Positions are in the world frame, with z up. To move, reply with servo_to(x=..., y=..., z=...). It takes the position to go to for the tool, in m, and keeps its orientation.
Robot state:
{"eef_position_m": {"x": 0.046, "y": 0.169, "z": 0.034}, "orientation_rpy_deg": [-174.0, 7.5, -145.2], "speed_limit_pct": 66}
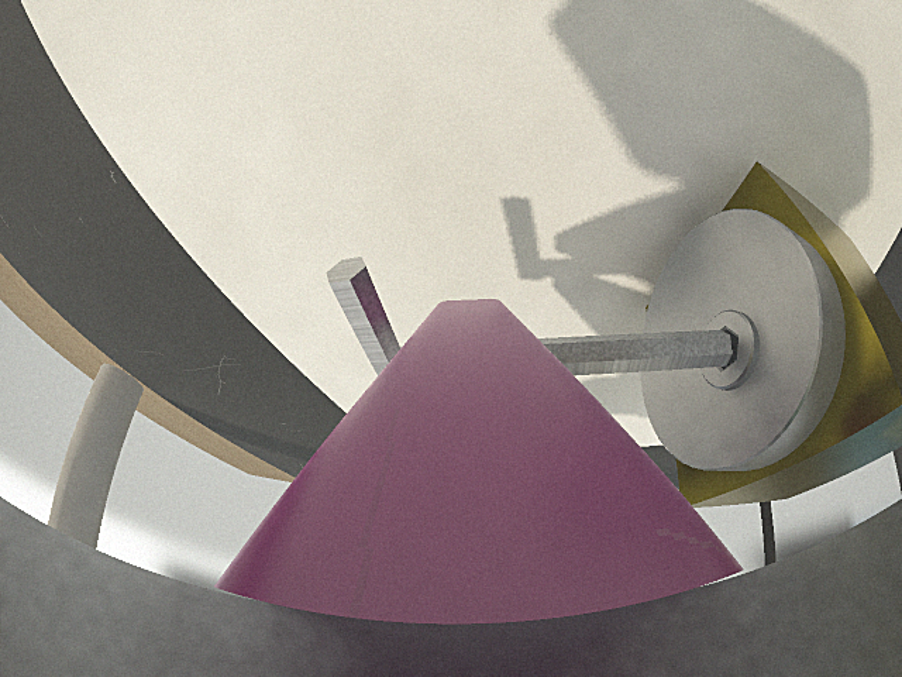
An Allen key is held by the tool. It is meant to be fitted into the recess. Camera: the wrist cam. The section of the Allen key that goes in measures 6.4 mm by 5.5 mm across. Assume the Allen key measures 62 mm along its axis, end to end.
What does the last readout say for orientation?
[-174.0, 7.5, -145.2]
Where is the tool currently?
{"x": 0.046, "y": 0.169, "z": 0.034}
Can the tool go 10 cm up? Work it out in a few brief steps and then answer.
Now at {"x": 0.046, "y": 0.169, "z": 0.034}
Move by {"x": 0.000, "y": 0.000, "z": 0.100}
x: 0.046 + 0.000 = 0.046
y: 0.169 + 0.000 = 0.169
z: 0.034 + 0.100 = 0.134
=> servo_to(x=0.046, y=0.169, z=0.134)
